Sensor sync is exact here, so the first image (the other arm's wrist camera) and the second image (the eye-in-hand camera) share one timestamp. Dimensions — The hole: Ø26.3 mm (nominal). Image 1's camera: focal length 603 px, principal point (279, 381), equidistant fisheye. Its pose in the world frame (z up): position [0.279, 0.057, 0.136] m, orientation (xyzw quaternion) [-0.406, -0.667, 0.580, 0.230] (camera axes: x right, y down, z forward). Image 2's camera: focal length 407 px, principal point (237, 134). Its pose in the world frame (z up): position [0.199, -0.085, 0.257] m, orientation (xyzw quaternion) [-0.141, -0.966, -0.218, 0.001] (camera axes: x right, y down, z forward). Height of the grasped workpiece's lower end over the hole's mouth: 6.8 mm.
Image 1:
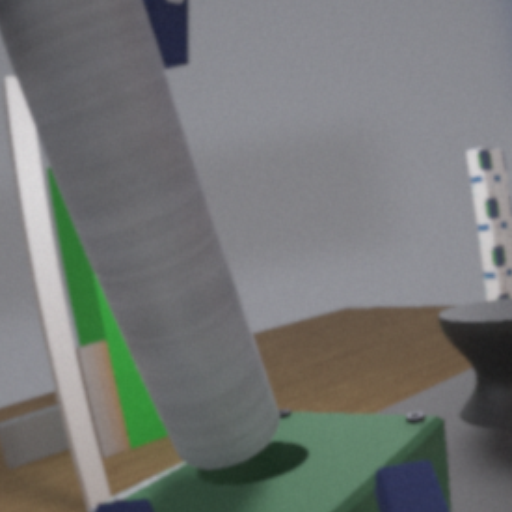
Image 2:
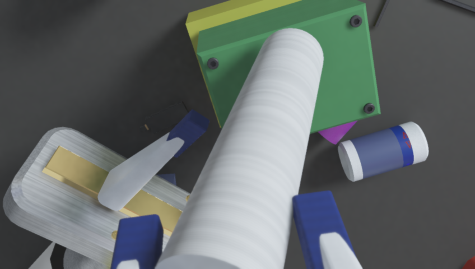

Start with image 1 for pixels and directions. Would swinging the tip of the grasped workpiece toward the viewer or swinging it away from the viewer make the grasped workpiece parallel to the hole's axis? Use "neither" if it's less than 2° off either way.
Toward
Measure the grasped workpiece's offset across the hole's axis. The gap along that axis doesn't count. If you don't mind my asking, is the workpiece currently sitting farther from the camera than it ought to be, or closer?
farther
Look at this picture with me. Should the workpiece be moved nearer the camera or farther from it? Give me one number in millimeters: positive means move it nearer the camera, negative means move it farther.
+6 mm
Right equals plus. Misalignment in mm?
-4 mm
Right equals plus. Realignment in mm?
4 mm
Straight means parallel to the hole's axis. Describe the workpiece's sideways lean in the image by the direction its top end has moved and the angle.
Left, 8.7°
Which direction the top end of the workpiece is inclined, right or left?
It is inclined to the left.
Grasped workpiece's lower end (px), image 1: (226, 430)
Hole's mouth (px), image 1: (252, 461)
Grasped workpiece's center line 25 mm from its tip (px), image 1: (191, 341)
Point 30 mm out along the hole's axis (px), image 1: (228, 332)
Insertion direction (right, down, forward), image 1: [0.16, 0.96, 0.22]
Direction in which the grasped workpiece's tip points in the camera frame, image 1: [0.26, 0.80, 0.55]
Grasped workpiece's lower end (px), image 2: (291, 58)
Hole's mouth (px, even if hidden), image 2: (288, 71)
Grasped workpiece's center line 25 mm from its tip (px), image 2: (281, 89)
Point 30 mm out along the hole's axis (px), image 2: (303, 94)
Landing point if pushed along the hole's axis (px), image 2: (288, 54)
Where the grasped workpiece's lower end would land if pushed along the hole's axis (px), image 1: (232, 457)
